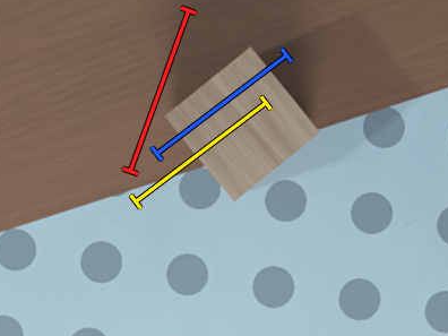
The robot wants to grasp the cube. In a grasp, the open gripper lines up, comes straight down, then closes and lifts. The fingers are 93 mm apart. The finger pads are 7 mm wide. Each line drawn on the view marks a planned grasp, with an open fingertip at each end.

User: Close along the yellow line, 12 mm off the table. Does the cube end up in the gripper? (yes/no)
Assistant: no
